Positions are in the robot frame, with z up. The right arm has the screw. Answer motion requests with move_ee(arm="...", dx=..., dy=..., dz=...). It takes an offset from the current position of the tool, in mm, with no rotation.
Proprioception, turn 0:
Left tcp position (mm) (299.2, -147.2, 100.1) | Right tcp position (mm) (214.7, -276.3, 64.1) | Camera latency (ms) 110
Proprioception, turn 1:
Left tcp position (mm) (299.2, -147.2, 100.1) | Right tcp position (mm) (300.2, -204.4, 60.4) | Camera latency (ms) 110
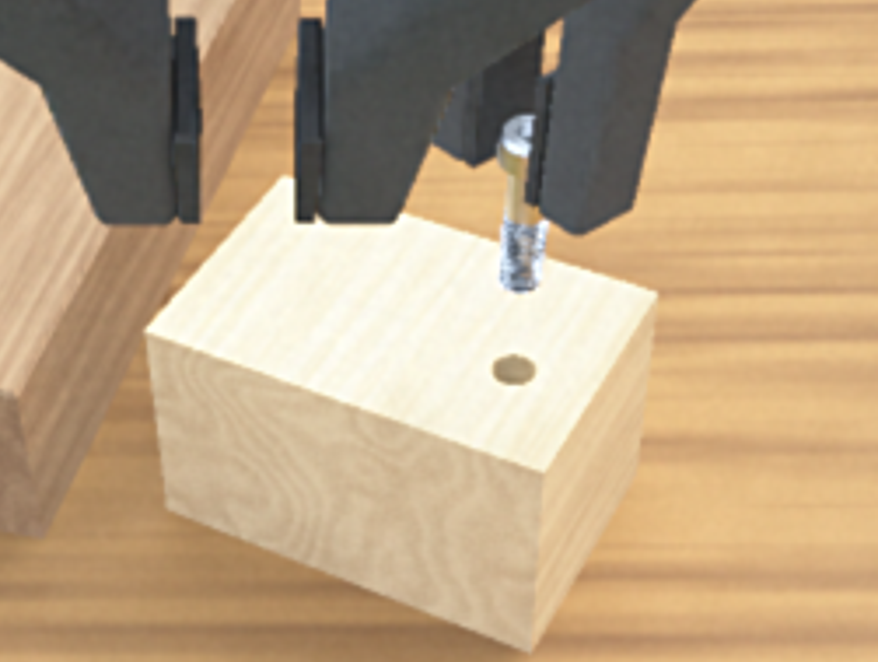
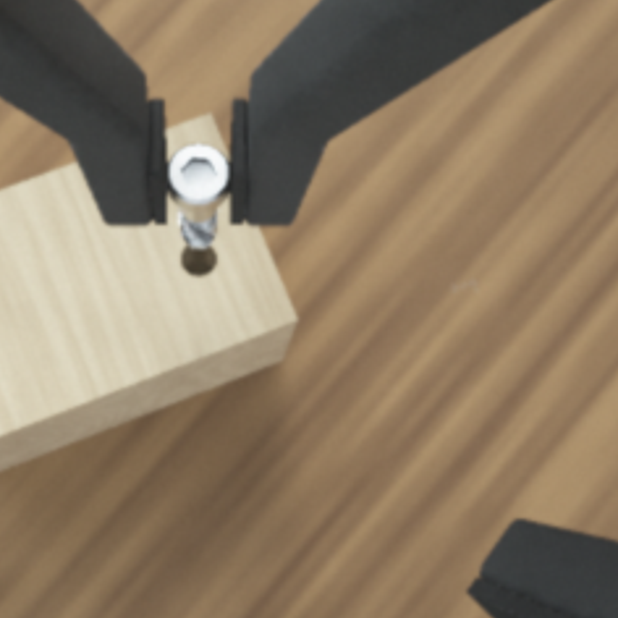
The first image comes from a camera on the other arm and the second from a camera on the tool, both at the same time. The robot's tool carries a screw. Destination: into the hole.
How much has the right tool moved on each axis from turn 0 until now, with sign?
(85.5, 71.9, -3.7)
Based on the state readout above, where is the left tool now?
(299.2, -147.2, 100.1)
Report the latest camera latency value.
110 ms
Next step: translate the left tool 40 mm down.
move_ee(arm="left", dx=0.0, dy=0.0, dz=-40.0)
